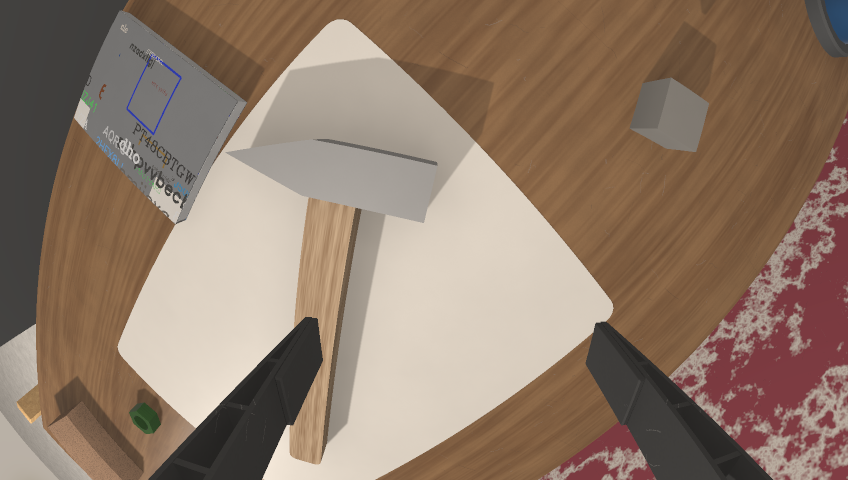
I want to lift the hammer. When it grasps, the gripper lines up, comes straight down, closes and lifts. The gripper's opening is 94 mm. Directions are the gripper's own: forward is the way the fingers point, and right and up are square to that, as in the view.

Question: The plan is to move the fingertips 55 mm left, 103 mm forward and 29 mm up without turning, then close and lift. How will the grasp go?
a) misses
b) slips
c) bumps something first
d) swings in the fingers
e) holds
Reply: e

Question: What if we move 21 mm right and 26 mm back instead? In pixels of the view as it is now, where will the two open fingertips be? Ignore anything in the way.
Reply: (370, 394) and (674, 380)

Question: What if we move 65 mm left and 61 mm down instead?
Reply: (212, 430) and (407, 460)

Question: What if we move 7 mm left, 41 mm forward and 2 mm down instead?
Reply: (331, 295) and (541, 300)

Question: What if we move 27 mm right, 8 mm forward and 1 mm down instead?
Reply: (401, 334) and (640, 330)

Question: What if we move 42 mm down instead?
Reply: (333, 426) and (565, 427)

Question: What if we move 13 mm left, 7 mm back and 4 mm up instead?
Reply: (278, 336) and (565, 345)

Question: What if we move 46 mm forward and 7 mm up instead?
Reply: (348, 273) and (555, 278)

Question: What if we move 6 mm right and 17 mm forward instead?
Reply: (348, 317) and (587, 320)
